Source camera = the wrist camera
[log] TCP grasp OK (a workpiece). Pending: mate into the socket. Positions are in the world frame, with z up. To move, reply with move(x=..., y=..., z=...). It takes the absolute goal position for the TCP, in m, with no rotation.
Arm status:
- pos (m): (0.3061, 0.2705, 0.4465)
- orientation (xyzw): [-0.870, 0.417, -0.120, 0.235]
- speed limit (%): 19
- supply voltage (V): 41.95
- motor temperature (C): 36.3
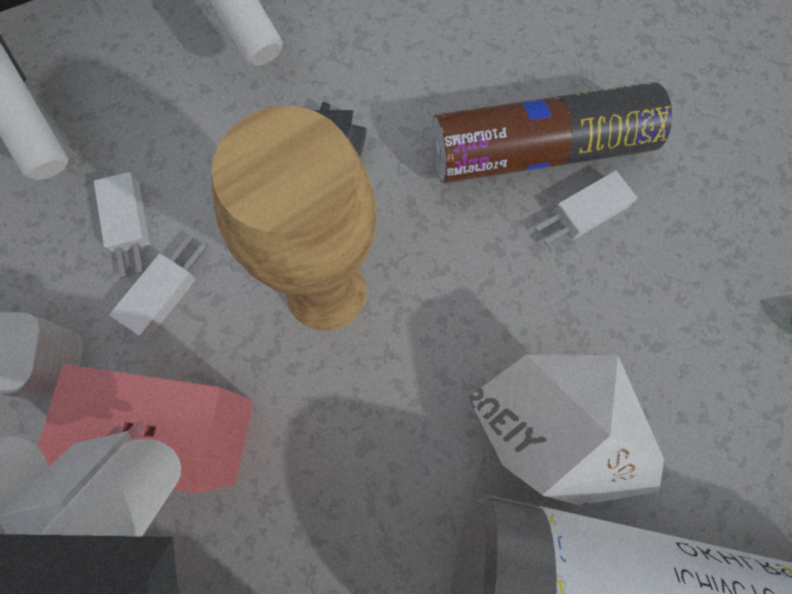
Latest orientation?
[-0.870, 0.417, -0.120, 0.235]
